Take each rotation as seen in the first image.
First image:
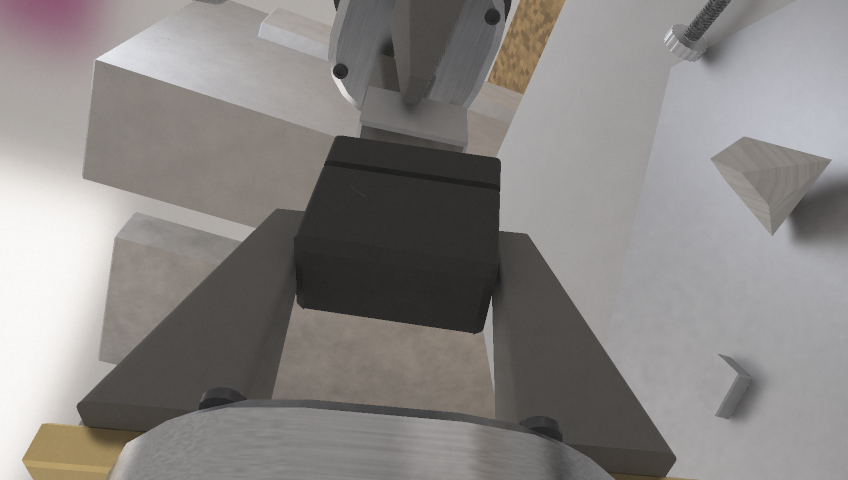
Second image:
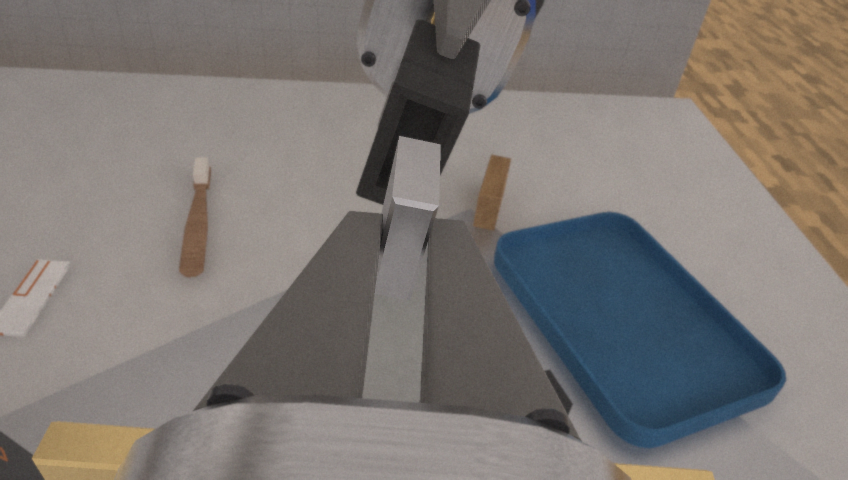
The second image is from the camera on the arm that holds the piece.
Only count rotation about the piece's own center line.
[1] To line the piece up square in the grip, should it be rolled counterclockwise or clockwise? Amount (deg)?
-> 7.8° clockwise

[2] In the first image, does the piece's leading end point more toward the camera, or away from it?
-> Toward

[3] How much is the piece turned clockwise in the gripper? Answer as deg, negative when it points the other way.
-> -7.8

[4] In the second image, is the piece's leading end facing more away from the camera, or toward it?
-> Away
